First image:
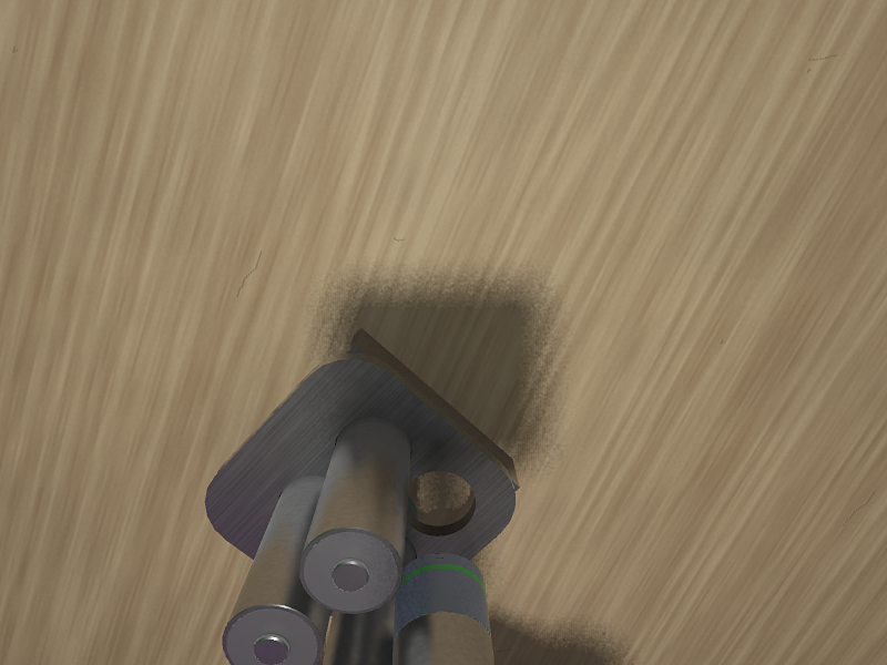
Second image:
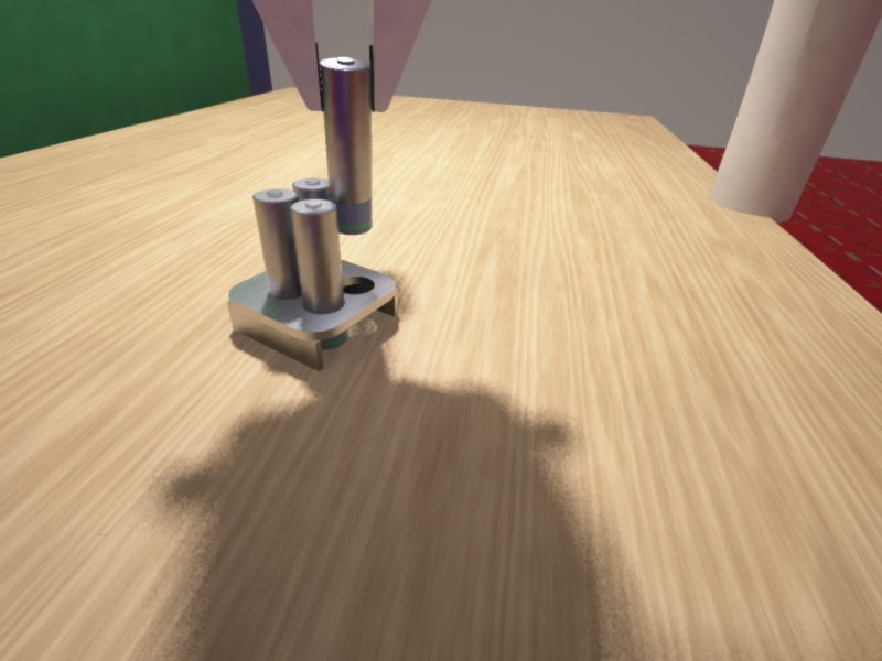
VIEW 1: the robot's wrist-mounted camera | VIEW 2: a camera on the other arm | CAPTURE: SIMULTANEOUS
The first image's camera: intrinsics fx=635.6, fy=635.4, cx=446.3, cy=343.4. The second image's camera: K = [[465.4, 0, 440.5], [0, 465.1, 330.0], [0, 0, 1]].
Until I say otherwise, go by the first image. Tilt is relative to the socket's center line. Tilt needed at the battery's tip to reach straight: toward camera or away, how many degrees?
Away, 7°
